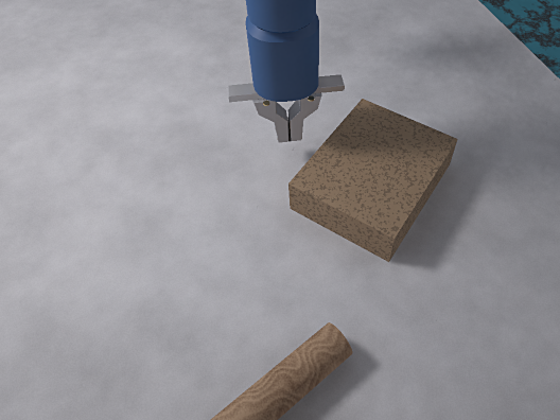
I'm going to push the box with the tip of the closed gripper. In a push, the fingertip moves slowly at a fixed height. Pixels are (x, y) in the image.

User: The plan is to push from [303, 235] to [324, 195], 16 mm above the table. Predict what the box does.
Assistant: It slides, and turns clockwise by about 10° (seen from above).
